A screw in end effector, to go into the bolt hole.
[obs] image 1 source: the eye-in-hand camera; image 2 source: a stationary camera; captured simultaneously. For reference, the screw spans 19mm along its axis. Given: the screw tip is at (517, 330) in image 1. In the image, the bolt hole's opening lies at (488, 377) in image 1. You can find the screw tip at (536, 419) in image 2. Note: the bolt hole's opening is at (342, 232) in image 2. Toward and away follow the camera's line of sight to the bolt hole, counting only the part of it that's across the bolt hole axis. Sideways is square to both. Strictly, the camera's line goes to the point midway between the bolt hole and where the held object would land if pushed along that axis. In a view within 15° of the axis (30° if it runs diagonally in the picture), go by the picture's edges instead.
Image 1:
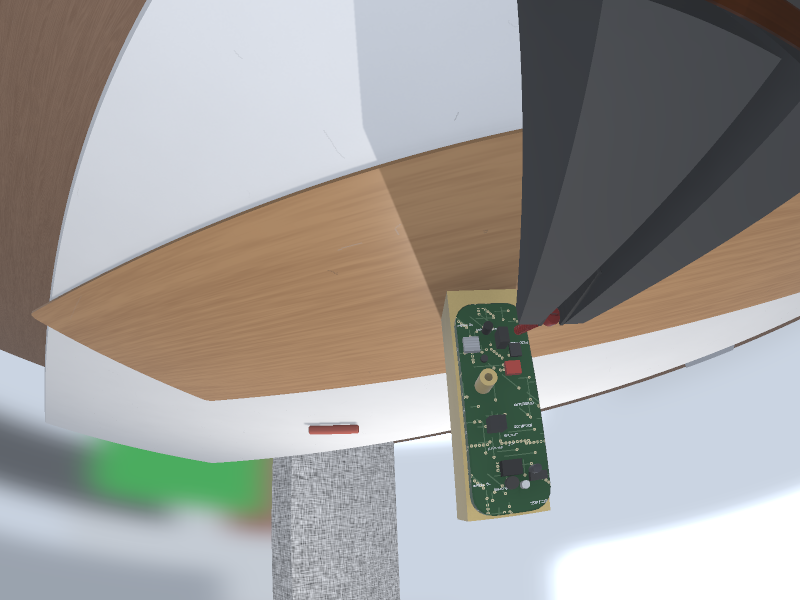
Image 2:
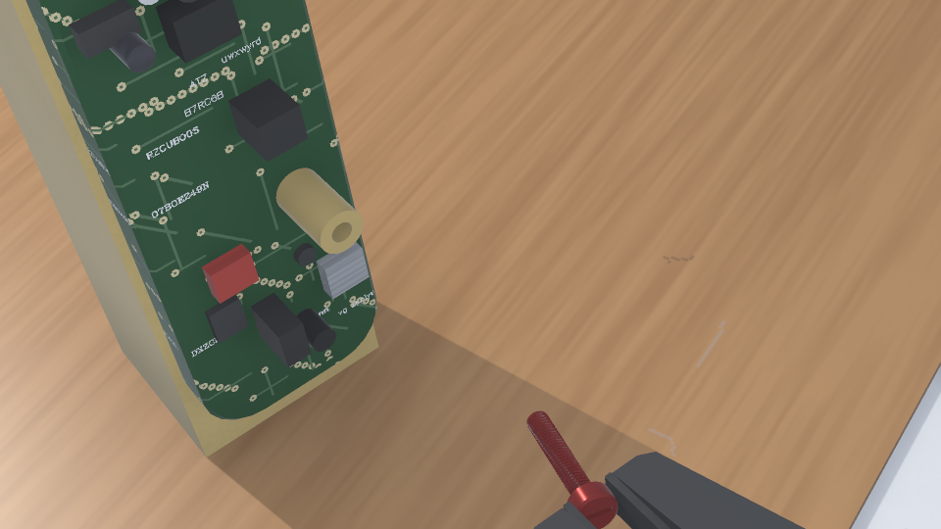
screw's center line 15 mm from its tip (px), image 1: (545, 317)
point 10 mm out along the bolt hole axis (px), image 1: (493, 368)
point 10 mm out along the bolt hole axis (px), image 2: (380, 269)
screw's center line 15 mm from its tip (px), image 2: (584, 494)
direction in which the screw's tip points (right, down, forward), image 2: [-0.34, -0.51, 0.79]
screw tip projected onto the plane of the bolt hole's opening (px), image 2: (342, 232)
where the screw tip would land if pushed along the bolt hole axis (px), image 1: (488, 376)

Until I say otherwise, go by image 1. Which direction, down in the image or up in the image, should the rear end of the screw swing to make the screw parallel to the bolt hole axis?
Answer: up

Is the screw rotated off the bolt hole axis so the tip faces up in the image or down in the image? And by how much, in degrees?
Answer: up, 11°

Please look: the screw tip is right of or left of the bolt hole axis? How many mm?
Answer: 0.0 mm

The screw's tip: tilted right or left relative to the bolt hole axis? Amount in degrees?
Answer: left, 16°

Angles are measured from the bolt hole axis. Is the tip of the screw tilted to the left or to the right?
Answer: The tip is tilted to the left.
